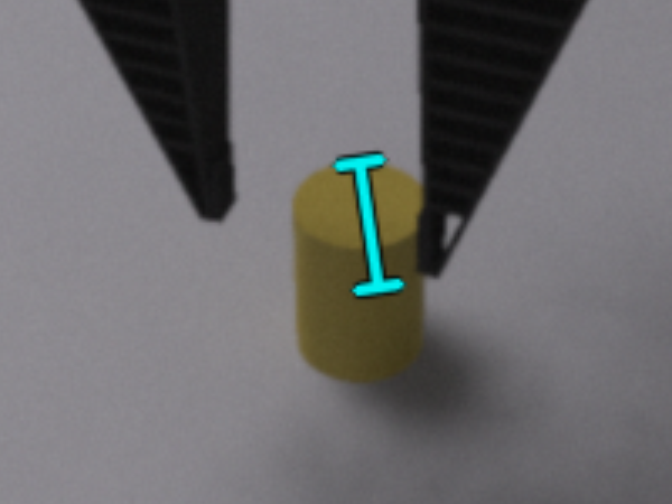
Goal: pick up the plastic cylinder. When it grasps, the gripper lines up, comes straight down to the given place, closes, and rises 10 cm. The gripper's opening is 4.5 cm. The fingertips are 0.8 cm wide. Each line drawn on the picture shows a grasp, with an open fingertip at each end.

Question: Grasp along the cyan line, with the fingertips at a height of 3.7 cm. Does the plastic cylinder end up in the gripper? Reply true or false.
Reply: true
